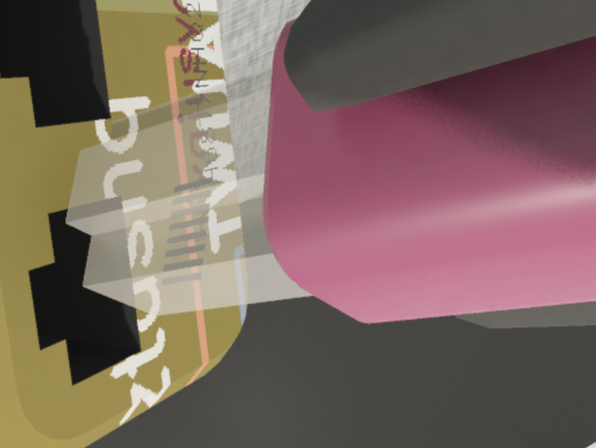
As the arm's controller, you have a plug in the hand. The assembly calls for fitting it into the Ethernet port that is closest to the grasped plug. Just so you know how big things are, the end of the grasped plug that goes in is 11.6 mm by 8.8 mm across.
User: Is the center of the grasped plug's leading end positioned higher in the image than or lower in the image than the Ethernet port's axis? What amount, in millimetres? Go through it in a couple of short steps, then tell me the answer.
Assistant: Tip at (131, 218), Ethernet port at (97, 287)
Gap along the axis ≈ 3.9 mm
Pushed straight in, it lands at (91, 218)
Its miss has a component of 68.2 px toward the top of the picture
Scale that way ≈ 14.24 px/mm
Offset = 68.2 / 14.24 = 4.8 mm
Answer: higher, 4.8 mm
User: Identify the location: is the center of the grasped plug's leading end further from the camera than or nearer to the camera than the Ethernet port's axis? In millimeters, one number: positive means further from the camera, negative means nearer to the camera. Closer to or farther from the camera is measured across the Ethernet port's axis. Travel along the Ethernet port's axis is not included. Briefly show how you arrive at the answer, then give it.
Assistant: Tip at (131, 218), Ethernet port at (97, 287)
Gap along the axis ≈ 3.9 mm
Pushed straight in, it lands at (91, 218)
Its miss has a component of 11.4 px nearer to the camera
Scale that way ≈ 10.45 px/mm
Offset = 11.4 / 10.45 = 1.1 mm
Answer: -1.1
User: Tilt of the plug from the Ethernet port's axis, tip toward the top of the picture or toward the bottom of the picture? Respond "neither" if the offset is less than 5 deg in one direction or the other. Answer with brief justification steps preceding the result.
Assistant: Tip at (131, 218)
20 mm back along its center line: (410, 152)
If it were straight, that would be at (415, 221)
The difference has a component of 69.0 px toward the top of the picture
At about 19.33 px/mm, that's 69.0 / 19.33 = 3.6 mm
Its tail end leans asin(3.6 / 20) = 10° that way, so its tip points toward the bottom of the picture
Answer: down
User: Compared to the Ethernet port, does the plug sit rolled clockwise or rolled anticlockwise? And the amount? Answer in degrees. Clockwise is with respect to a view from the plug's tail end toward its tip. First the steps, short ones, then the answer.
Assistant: Across its tip, its midline runs from (117, 302) to (142, 143)
Matched to the Ethernet port, that would run from (152, 302) to (109, 135)
So it's rolled about 33° clockwise
Answer: clockwise, 33 deg
